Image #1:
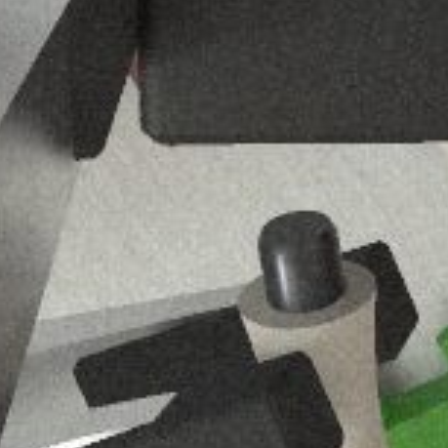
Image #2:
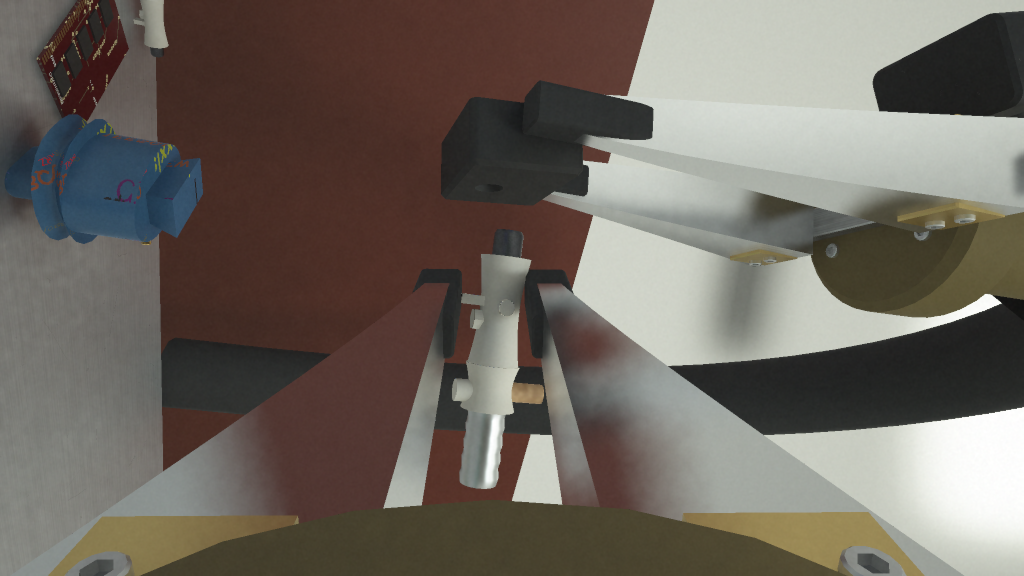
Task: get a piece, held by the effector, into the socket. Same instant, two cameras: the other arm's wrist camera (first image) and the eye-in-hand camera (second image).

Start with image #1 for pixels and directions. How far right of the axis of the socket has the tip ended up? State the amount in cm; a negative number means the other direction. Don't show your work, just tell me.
-0.8

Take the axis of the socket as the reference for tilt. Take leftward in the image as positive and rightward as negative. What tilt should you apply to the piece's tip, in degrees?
-8°

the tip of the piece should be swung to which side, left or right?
right

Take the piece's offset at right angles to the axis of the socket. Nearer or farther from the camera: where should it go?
farther

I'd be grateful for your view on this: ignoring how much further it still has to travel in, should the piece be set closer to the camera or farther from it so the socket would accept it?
farther

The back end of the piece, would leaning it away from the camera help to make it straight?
No

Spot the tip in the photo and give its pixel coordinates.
[295, 226]

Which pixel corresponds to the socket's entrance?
[380, 79]

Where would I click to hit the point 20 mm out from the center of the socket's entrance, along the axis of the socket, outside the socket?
[381, 286]

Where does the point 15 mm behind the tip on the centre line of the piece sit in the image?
[319, 371]

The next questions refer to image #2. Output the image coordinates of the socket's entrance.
[489, 188]

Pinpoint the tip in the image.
[509, 230]

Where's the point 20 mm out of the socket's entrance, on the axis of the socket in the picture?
[489, 262]

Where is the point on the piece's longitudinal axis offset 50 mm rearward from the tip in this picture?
[484, 428]

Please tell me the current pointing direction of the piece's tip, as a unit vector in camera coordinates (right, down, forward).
[0.12, -0.99, 0.01]

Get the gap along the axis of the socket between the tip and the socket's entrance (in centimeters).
1.3 cm

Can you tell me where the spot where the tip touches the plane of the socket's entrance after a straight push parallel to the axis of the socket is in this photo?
[509, 181]

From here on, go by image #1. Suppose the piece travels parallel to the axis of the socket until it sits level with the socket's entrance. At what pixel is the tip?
[293, 90]
